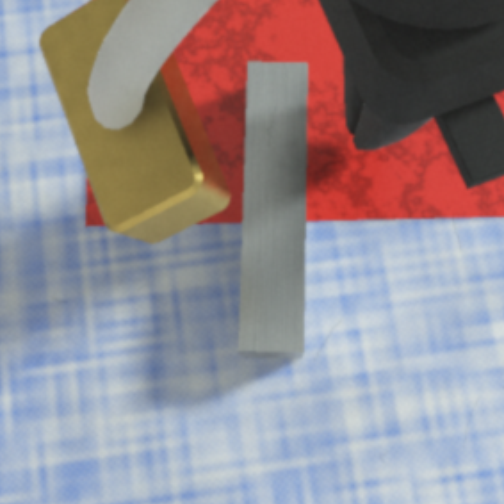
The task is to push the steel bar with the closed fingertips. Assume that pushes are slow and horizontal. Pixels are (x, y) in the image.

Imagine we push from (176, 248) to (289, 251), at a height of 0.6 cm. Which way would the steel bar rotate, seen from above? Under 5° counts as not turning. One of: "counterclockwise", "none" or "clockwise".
counterclockwise
